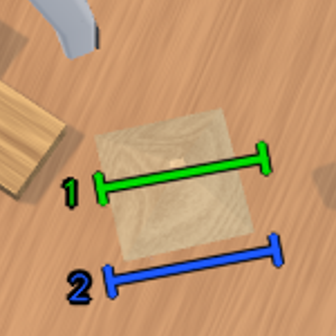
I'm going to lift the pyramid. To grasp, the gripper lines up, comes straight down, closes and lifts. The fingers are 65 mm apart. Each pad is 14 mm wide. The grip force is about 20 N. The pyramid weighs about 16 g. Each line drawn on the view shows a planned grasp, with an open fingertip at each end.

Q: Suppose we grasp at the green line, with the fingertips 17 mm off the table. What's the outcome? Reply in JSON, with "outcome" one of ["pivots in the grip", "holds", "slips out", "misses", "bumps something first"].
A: {"outcome": "slips out"}
